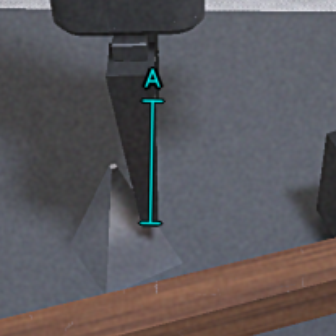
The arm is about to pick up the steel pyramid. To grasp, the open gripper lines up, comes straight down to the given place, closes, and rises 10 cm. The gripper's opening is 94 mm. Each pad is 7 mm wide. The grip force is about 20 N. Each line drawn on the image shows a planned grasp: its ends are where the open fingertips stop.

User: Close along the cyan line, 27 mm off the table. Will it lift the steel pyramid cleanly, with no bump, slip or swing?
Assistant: No
